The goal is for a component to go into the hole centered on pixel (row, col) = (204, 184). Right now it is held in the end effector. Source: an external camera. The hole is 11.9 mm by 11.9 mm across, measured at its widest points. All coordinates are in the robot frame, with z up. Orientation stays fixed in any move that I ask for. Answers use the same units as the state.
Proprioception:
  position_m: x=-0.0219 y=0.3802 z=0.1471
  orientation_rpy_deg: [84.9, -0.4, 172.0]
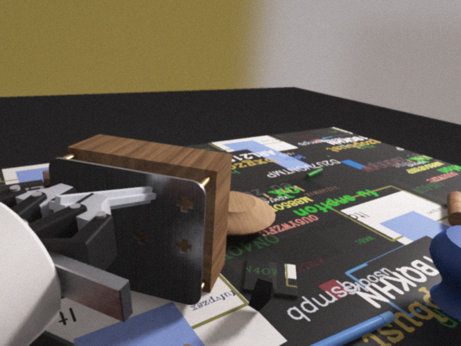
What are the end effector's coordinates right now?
x=-0.0219 y=0.3802 z=0.1471
